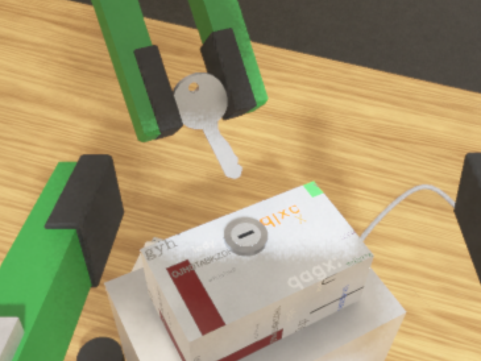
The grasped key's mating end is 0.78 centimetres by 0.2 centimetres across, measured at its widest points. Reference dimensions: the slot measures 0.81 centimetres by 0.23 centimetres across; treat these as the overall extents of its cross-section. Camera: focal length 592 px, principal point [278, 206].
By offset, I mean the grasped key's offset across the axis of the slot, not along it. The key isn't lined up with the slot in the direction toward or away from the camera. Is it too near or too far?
Too near
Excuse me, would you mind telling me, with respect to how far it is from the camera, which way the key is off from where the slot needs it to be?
Too near the camera
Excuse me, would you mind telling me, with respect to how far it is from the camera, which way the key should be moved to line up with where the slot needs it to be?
Farther from the camera
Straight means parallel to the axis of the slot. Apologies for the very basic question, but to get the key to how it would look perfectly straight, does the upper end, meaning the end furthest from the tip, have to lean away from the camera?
No
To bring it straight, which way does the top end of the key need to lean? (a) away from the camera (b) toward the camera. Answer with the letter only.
b
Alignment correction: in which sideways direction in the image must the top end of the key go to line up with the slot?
Right
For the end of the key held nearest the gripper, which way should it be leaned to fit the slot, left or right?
right
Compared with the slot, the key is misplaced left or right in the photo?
Left
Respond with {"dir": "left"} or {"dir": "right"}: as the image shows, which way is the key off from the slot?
{"dir": "left"}
